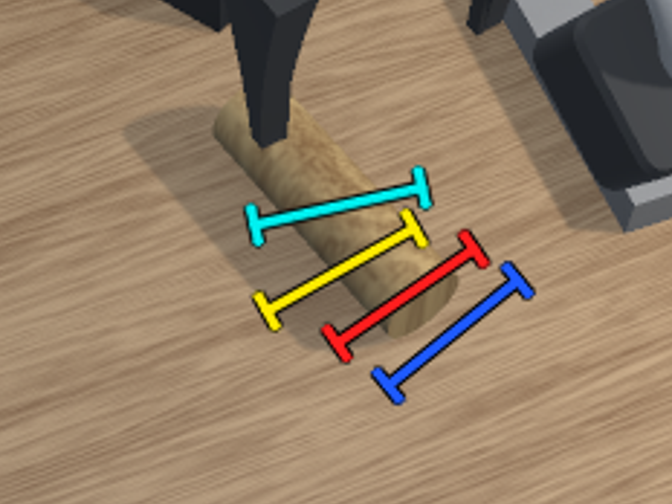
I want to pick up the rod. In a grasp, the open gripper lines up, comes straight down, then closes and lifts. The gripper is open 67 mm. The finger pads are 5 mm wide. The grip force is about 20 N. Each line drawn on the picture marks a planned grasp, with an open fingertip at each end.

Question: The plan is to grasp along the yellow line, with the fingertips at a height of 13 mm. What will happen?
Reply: It's held firmly, and lifts cleanly.
